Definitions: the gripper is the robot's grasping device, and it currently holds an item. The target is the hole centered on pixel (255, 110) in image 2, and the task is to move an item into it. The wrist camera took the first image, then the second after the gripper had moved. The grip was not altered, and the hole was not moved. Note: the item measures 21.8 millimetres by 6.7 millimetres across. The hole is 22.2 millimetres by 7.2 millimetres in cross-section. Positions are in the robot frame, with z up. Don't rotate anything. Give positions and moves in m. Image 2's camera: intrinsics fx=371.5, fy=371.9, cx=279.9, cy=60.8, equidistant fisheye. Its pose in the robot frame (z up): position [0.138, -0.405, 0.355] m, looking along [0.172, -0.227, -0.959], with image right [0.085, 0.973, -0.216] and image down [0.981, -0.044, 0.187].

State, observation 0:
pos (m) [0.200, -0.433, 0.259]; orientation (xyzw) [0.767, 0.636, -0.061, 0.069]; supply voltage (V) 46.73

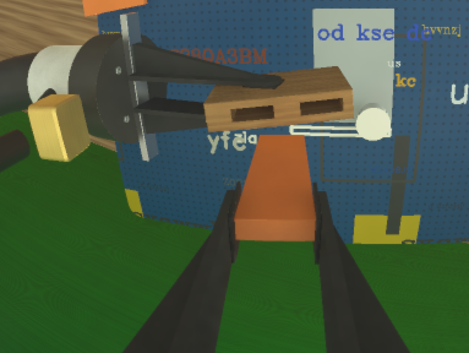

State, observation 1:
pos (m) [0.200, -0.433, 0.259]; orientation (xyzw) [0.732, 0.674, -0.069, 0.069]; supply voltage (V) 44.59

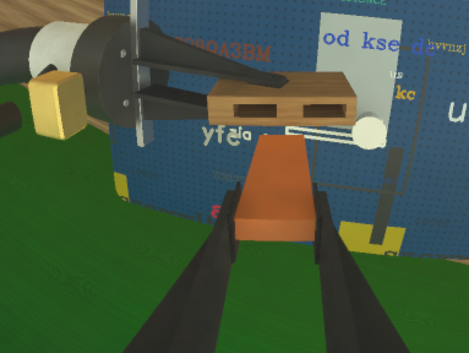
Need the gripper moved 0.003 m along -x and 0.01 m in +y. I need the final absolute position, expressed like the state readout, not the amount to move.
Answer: [0.197, -0.423, 0.259]
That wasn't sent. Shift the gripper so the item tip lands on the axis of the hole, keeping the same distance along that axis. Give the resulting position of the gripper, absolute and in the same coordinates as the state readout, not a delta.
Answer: [0.187, -0.446, 0.262]
